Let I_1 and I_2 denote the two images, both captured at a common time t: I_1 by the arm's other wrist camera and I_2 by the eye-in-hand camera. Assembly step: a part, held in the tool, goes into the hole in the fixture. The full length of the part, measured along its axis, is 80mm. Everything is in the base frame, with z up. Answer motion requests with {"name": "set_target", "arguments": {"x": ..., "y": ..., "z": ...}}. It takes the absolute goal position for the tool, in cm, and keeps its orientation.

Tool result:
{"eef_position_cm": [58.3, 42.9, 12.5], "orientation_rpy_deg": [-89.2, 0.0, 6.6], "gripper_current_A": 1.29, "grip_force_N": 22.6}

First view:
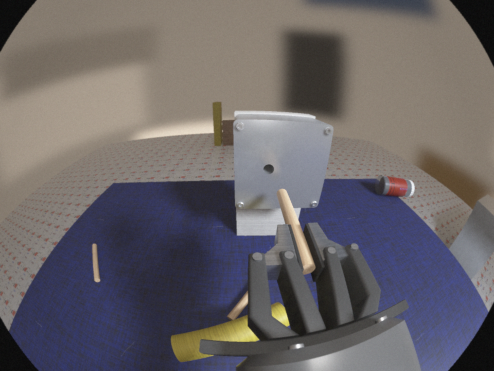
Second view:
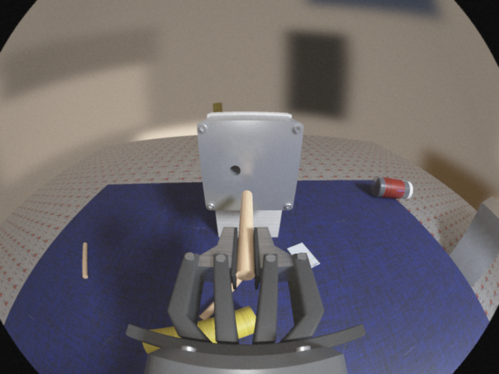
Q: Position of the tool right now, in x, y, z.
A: [58.3, 42.9, 12.5]
